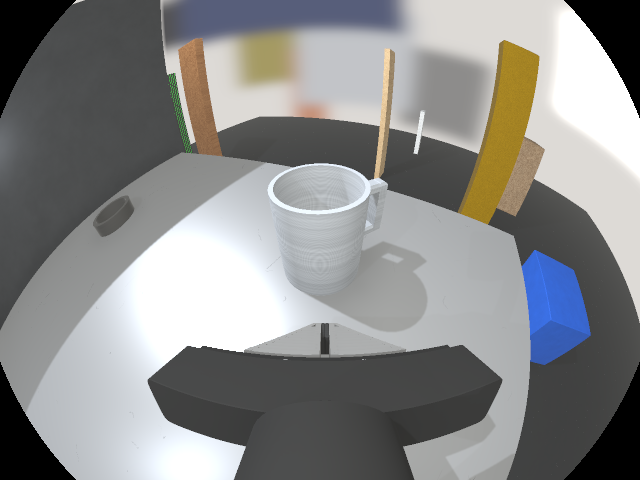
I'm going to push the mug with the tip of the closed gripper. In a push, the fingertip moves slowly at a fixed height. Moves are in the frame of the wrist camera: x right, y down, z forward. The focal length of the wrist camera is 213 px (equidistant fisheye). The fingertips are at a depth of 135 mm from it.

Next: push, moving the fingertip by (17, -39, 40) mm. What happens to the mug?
It slides, and turns counterclockwise by about 10° (seen from above).
